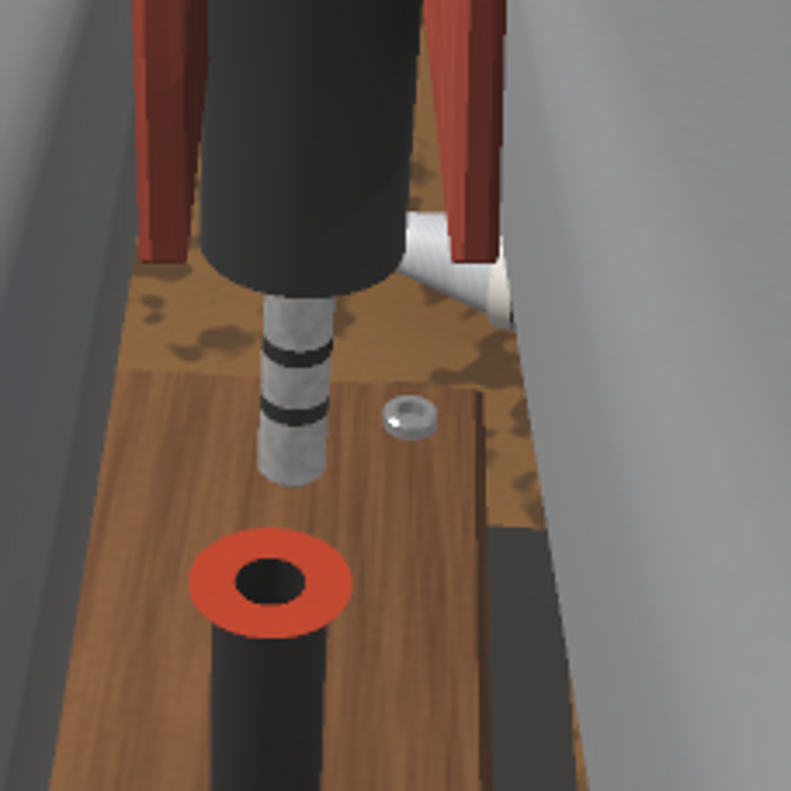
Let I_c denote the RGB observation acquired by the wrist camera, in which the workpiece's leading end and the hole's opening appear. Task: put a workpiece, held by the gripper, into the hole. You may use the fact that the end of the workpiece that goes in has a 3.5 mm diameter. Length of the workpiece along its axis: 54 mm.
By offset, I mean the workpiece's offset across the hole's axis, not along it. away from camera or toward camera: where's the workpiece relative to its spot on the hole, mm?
toward camera, 5.1 mm
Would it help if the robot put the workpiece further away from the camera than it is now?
Yes
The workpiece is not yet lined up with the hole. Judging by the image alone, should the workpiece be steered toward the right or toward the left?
Toward the left
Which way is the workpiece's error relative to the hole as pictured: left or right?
Right
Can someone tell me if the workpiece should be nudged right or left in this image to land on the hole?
It should be nudged left.
